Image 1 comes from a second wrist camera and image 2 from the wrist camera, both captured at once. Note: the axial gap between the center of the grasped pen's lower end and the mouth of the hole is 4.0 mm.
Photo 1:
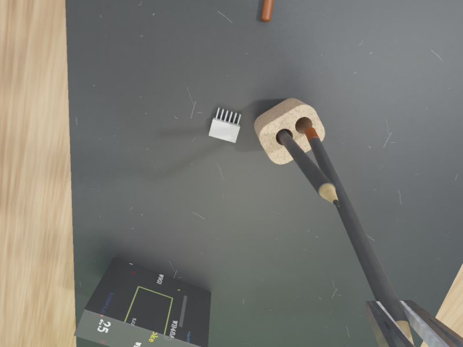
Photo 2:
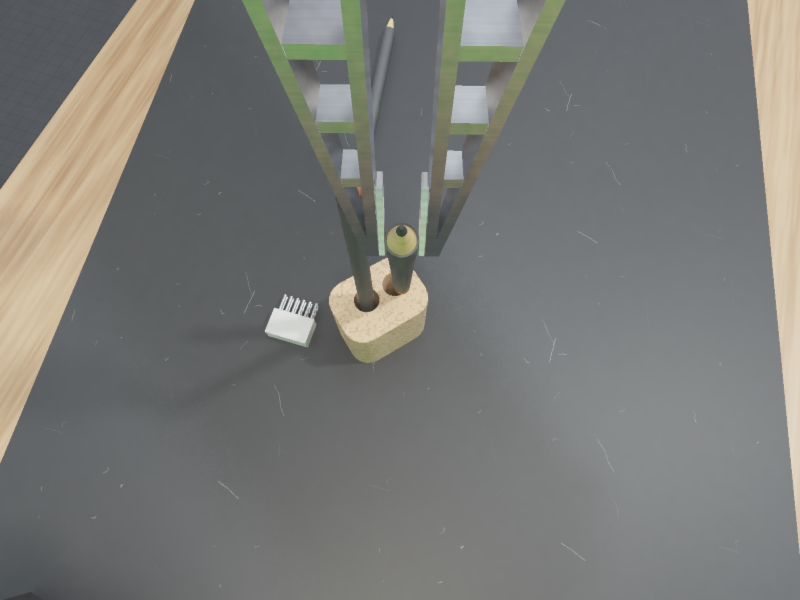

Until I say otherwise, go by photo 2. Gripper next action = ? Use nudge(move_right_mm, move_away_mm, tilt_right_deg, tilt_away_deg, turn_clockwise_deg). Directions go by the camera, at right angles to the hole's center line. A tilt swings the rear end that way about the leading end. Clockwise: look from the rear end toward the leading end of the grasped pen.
nudge(-3.2, 3.0, 0, 17, 0)
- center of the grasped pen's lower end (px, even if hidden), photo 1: [309, 131]
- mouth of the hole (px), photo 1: [303, 125]
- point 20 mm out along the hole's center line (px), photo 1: [311, 132]
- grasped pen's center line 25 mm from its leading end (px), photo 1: [319, 151]
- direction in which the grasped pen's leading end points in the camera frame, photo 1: [-0.03, -0.61, 0.79]
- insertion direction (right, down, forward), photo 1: [-0.02, -0.35, 0.94]
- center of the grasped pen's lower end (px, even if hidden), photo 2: [402, 286]
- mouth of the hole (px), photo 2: [394, 284]
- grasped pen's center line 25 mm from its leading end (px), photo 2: [401, 282]
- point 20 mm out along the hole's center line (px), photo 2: [394, 266]
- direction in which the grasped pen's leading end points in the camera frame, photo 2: [0.00, 0.05, 1.00]
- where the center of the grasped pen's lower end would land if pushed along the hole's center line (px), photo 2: [402, 290]
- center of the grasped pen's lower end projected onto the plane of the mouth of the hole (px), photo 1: [308, 129]
